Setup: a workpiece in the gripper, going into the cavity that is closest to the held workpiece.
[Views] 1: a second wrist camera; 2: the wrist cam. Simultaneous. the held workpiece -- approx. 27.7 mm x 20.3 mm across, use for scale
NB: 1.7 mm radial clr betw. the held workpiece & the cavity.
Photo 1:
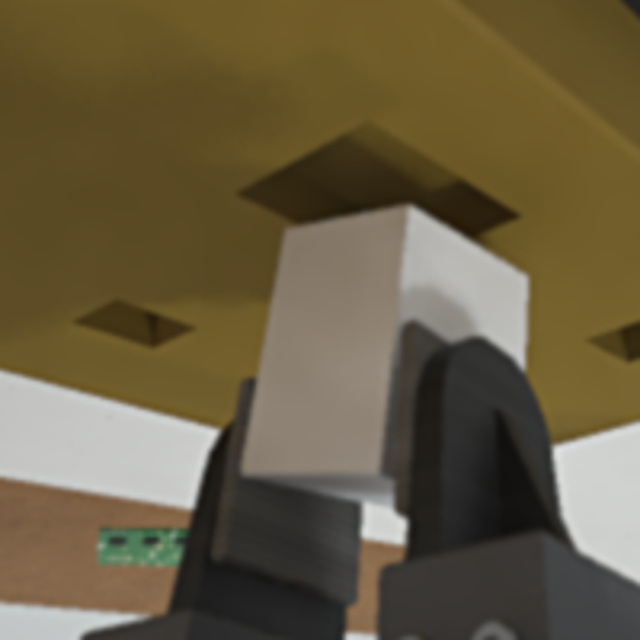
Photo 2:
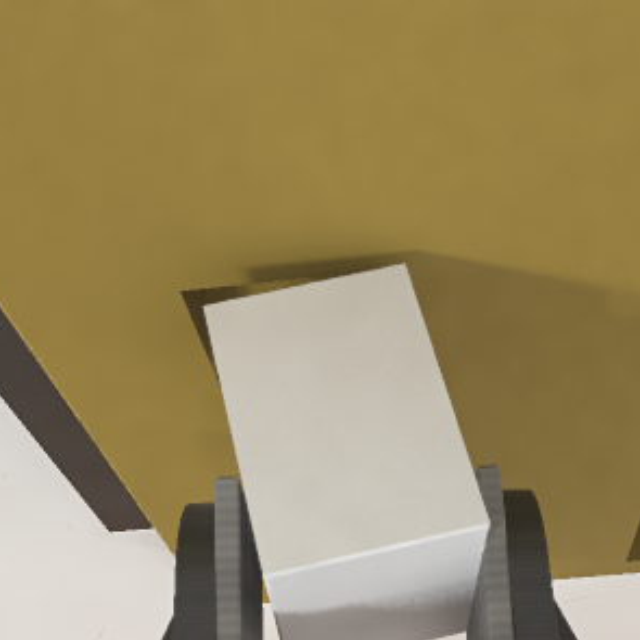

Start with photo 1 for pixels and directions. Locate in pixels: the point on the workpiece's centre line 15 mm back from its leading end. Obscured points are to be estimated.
[398, 366]

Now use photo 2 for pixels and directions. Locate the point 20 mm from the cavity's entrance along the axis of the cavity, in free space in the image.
[318, 515]

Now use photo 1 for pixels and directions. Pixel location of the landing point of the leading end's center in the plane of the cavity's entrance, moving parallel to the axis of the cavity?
[410, 224]

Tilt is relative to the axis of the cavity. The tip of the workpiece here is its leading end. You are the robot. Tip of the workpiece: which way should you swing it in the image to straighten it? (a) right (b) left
b

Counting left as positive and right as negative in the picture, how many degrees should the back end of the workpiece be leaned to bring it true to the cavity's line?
-7.3°

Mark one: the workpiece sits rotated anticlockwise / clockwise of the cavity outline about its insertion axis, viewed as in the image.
clockwise

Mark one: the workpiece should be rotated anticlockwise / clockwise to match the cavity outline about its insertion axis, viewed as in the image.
anticlockwise

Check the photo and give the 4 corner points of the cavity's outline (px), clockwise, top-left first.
[234, 193], [368, 120], [523, 216], [395, 271]

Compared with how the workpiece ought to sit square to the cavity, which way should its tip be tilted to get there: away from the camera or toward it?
Away from the camera

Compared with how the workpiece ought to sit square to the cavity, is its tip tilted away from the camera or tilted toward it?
Toward it

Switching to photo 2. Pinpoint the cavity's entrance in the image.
[312, 358]

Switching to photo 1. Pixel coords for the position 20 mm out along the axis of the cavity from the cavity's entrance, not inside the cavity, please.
[384, 351]

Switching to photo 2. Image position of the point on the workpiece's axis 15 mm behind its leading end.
[344, 479]

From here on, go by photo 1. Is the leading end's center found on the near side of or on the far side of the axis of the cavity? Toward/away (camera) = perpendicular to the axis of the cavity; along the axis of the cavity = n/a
far side

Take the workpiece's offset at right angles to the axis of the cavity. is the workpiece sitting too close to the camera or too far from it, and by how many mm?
too far from the camera, 5 mm

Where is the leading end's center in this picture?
[411, 252]

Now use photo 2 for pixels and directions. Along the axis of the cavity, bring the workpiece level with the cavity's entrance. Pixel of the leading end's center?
[311, 328]

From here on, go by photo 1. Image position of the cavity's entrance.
[383, 205]

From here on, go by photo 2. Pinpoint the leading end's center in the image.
[312, 361]

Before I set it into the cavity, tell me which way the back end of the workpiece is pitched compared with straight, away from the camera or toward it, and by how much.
Toward the camera by 2.5°

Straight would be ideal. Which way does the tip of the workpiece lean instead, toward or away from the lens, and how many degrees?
Away from the lens, 2.5°
